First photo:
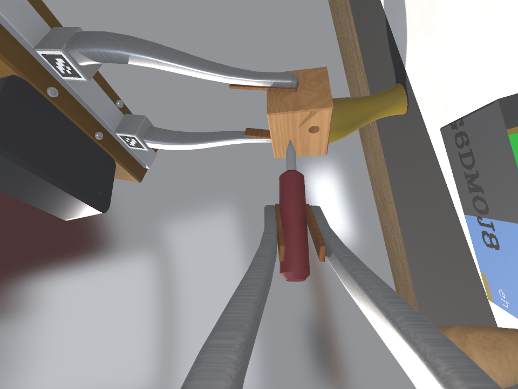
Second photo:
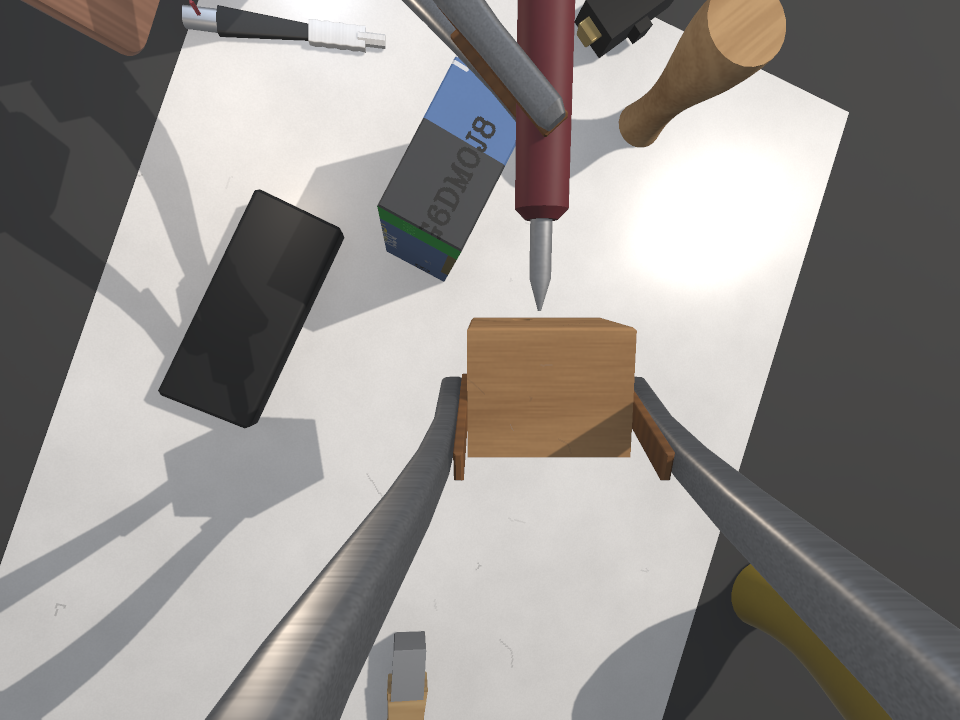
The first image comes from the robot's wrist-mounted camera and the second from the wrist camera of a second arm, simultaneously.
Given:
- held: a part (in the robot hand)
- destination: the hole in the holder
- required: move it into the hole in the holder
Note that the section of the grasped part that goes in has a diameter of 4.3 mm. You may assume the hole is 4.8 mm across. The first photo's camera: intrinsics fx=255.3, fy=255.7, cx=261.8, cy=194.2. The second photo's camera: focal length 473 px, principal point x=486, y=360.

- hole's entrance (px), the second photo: x=521, y=319
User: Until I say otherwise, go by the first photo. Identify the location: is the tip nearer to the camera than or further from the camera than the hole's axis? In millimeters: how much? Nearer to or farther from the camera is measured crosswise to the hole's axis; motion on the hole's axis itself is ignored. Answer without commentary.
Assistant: further, 2 mm
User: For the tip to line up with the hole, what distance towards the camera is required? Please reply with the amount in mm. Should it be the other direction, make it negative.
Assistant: 2
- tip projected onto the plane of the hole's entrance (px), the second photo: x=539, y=323
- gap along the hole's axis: 3 mm
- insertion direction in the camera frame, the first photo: [0.01, -0.89, 0.46]
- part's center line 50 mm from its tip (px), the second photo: x=545, y=38
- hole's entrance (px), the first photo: x=314, y=129
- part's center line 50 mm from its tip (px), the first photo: x=294, y=249
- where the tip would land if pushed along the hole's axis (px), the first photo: x=290, y=135
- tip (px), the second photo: x=539, y=311
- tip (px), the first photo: x=290, y=140
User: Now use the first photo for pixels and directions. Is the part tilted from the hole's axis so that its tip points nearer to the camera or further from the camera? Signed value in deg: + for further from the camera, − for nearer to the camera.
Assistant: -0.1
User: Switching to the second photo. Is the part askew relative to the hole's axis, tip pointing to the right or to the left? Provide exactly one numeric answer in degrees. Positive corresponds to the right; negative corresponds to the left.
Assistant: -0.2
